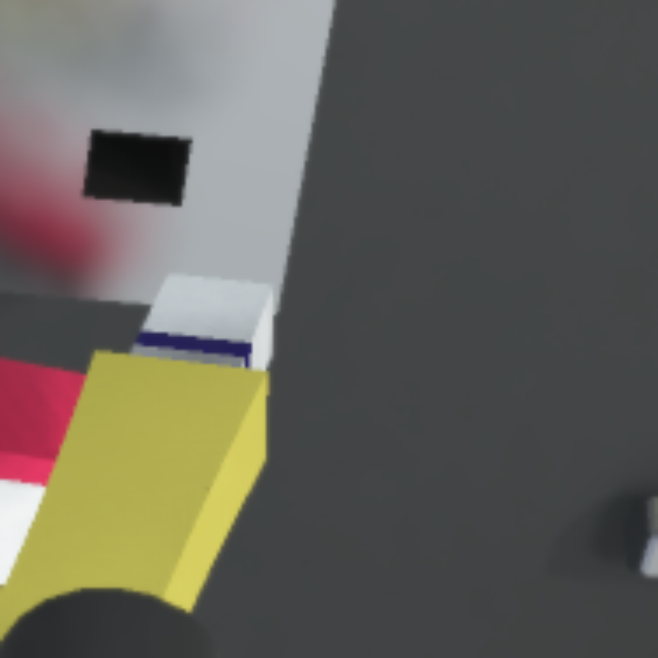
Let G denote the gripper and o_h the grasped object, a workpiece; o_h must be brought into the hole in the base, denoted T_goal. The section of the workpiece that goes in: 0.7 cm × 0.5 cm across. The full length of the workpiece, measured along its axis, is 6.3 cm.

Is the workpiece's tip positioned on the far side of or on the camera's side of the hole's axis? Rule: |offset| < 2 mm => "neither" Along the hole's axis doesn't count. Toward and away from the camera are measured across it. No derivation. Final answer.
neither
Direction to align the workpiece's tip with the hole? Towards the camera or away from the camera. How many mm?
towards, 1.5 mm
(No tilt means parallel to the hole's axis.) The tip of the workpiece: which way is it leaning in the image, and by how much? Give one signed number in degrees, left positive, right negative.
-19°
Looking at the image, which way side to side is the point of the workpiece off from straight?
Right
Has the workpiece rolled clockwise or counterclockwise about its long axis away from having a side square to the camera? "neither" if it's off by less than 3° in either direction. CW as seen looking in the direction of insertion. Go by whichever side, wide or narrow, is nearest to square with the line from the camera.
counterclockwise
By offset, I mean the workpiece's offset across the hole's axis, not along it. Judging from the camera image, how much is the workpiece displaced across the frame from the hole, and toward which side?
3.5 mm toward the right
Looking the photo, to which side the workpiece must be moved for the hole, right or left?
Left
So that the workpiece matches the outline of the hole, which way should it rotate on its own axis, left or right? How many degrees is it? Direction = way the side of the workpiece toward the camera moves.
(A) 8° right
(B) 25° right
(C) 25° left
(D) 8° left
A
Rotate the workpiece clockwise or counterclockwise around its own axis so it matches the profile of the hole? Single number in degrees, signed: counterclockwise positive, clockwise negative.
-8
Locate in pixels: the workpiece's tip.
(221, 311)
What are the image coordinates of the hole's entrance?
(136, 168)
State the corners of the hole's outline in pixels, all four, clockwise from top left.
(91, 129), (192, 138), (181, 206), (82, 197)
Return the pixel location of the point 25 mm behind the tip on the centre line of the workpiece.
(129, 525)
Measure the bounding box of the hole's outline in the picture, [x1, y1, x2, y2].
[82, 129, 192, 206]
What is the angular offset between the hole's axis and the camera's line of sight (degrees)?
25°
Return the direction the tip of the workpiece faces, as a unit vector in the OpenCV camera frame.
[0.22, -0.56, 0.80]
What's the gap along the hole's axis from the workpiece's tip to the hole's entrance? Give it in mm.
21.0 mm
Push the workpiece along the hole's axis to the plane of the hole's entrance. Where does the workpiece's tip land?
(187, 175)
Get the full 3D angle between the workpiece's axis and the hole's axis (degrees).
19°
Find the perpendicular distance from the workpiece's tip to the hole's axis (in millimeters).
3.7 mm
